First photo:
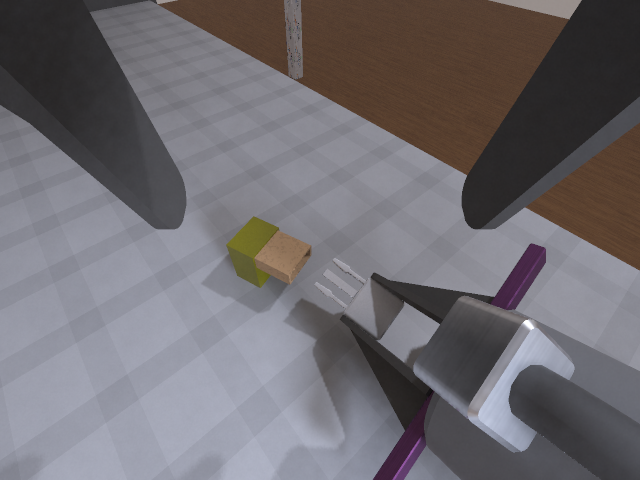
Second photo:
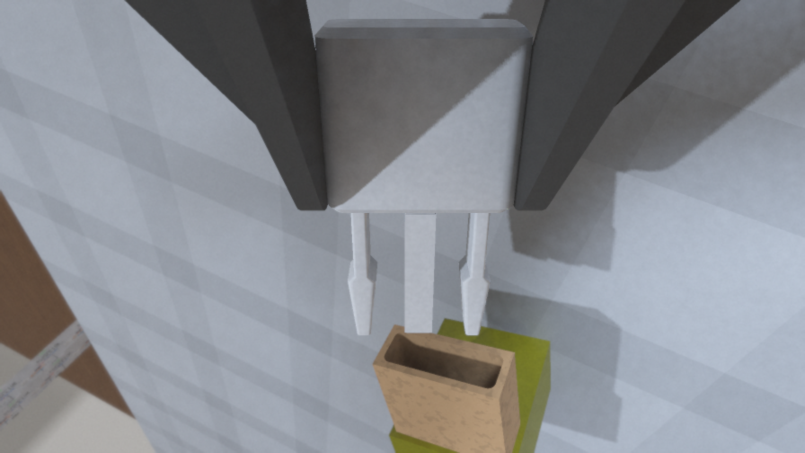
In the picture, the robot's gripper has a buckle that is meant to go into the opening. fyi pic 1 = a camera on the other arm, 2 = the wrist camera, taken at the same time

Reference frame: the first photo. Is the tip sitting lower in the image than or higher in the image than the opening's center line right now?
Higher
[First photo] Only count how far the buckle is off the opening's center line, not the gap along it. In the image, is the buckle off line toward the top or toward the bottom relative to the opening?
Toward the top
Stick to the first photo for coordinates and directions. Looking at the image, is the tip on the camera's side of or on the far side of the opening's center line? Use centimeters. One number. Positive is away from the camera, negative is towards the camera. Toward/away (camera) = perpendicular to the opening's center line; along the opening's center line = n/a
-0.42
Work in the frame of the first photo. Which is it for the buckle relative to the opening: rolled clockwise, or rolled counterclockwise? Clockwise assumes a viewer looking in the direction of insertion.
Counterclockwise
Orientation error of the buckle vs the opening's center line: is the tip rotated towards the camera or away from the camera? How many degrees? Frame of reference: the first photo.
9° towards
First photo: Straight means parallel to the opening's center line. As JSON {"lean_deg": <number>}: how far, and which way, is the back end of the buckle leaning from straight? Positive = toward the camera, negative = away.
{"lean_deg": -9}
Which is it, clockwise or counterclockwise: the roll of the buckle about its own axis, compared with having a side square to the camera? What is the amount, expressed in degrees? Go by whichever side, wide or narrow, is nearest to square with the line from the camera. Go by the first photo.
3° clockwise
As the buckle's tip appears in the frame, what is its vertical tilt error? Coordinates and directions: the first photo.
Tip tilted up
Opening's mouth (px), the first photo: [300, 264]
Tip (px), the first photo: [324, 271]
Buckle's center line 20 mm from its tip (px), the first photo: [354, 294]
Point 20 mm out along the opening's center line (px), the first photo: [331, 279]
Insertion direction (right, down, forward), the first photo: [-0.87, -0.39, 0.32]
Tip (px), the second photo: [417, 321]
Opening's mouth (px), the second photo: [441, 358]
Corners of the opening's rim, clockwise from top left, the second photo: [397, 330], [505, 356], [493, 390], [381, 360]
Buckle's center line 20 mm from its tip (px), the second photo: [419, 206]
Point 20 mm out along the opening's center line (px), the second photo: [424, 279]
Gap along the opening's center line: 1.55 cm
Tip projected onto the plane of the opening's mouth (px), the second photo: [432, 380]
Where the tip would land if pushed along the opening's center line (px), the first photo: [300, 260]
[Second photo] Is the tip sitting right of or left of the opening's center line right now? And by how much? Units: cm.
0.26 cm left
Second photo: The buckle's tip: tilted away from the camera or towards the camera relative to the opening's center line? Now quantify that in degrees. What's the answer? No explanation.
8° towards
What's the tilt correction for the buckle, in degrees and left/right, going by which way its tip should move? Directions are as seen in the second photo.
12° right
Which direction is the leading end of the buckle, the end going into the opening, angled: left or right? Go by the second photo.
left
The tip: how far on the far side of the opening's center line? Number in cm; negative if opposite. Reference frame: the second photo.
-0.40
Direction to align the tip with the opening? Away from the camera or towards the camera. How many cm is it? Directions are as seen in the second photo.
0.40 cm away
